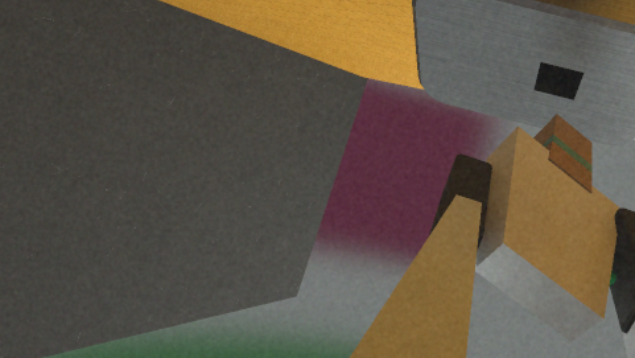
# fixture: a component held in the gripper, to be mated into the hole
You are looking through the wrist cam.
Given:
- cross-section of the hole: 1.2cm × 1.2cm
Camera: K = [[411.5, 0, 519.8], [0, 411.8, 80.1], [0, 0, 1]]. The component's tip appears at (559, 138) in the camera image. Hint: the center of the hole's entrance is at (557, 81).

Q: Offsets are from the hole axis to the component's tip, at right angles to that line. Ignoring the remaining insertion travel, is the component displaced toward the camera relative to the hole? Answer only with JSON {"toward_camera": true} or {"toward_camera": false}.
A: {"toward_camera": false}
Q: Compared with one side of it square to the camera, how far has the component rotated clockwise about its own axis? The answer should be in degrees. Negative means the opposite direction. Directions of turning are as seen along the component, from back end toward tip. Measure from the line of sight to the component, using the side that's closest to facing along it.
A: 34
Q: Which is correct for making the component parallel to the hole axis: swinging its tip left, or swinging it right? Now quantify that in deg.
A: right, 1°
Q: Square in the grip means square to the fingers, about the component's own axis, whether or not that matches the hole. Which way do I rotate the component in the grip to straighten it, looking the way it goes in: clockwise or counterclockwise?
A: counterclockwise
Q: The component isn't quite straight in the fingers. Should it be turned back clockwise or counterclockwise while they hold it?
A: It should be turned back counterclockwise, 18 degrees.
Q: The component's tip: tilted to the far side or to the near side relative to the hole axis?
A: far side
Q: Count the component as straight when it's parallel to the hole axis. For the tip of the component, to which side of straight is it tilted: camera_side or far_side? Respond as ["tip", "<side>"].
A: ["tip", "far_side"]
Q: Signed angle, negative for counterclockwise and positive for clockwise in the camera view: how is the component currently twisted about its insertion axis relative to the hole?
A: 26°
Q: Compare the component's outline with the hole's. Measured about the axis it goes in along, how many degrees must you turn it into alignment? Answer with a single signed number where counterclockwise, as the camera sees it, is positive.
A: +26 degrees
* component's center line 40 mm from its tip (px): (544, 251)
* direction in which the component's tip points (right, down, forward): [0.16, -0.36, 0.92]
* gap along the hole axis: 15 mm
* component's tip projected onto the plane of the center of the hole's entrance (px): (567, 94)
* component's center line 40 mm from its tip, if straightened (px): (530, 302)
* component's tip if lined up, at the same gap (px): (549, 125)
